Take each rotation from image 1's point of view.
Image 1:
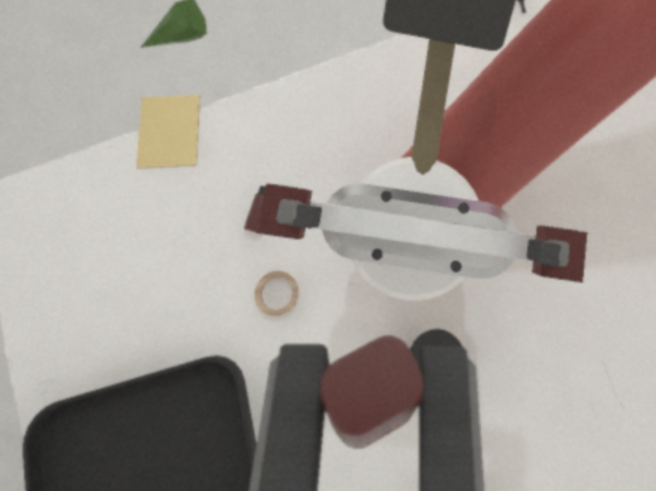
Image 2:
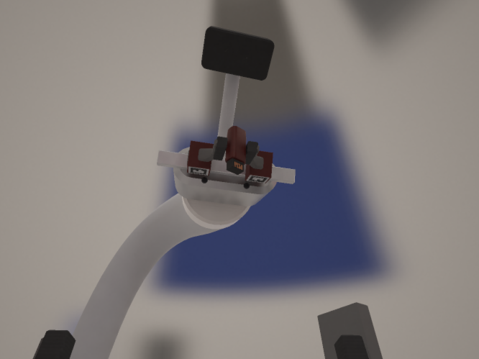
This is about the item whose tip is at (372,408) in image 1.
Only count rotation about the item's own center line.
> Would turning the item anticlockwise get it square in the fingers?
No
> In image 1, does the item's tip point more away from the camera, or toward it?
Away
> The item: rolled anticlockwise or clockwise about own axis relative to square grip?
Anticlockwise
